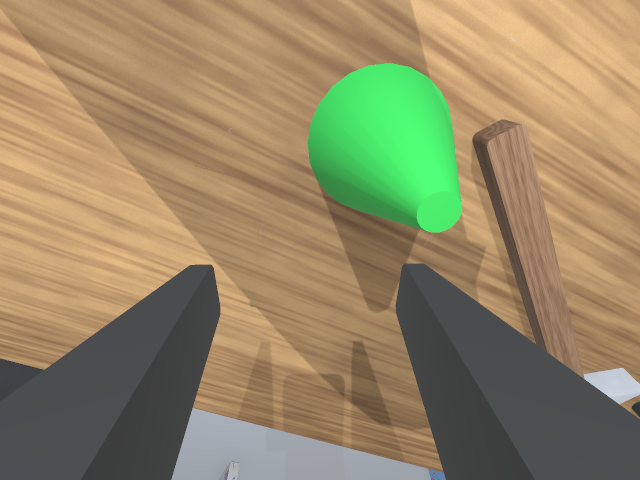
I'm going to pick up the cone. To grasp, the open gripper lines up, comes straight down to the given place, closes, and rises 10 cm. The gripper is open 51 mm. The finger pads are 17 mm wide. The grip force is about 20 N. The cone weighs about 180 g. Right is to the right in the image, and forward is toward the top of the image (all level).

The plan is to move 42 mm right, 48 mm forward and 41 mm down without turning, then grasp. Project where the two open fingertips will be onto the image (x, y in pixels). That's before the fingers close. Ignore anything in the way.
[357, 86] and [513, 88]

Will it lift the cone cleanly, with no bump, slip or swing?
No
